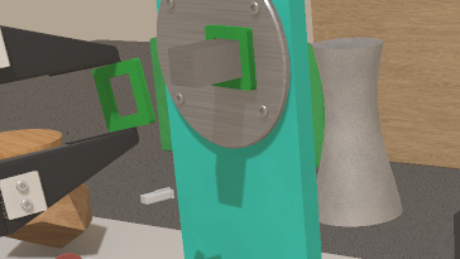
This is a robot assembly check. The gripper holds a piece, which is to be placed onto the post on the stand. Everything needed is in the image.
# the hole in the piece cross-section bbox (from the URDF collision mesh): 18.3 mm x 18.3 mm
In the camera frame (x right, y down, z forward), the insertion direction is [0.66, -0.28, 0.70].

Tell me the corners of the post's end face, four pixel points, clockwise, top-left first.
(167, 48), (191, 50), (195, 88), (171, 84)
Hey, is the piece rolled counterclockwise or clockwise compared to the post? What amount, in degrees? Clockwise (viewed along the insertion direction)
13 degrees counterclockwise
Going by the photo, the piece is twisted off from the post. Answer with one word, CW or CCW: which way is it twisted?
CCW
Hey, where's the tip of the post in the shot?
(181, 68)
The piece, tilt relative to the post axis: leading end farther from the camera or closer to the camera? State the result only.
farther
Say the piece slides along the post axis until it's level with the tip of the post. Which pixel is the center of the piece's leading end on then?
(169, 85)
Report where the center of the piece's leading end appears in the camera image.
(127, 94)
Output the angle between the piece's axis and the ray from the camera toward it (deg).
49
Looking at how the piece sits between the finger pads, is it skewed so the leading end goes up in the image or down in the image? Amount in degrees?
Unclear from this view: somewhere between 10 degrees up and 23 degrees down. A closer look or another angle would help.
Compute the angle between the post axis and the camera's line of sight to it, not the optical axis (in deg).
52
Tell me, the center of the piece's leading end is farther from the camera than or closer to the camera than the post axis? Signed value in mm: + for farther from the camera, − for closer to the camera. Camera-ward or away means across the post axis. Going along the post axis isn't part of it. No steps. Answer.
12
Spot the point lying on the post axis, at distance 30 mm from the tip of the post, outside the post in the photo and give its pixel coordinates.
(129, 79)
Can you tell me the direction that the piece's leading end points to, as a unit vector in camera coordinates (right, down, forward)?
[0.59, -0.27, 0.76]
